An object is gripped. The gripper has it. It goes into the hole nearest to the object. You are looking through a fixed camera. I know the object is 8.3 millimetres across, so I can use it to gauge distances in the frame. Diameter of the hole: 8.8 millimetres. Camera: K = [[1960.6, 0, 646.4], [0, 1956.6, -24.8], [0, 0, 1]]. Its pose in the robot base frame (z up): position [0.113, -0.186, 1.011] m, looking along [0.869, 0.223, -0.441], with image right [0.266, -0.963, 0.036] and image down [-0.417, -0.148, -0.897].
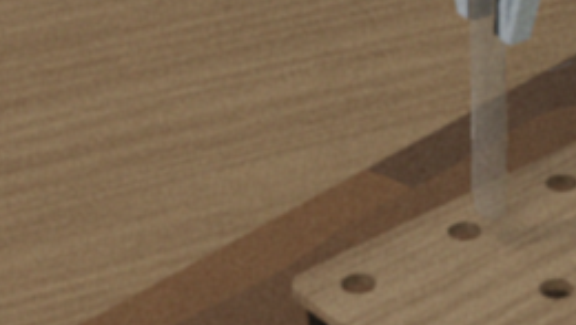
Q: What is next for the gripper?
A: Shift the object 6.5 mm left and 4.6 mm farther from the camera. Then guide it straight in.

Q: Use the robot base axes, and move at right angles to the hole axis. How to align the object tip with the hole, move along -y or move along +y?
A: +y

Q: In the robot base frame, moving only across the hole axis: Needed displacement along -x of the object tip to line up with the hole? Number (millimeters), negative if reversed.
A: -2.1

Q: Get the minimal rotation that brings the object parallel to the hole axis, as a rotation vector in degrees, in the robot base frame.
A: [1, 1, 0]

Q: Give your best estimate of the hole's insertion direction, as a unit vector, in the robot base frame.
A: [0.00, 0.00, -1.00]

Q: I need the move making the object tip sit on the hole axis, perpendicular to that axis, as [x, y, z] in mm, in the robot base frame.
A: [2.1, 7.7, 0.0]
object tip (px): [490, 217]
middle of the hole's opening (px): [464, 231]
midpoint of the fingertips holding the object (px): [493, 25]
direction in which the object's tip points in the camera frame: [-0.02, 0.89, 0.45]
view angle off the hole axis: 56.3 degrees
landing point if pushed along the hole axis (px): [490, 241]
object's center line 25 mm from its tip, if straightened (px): [490, 130]
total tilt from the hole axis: 1.1 degrees
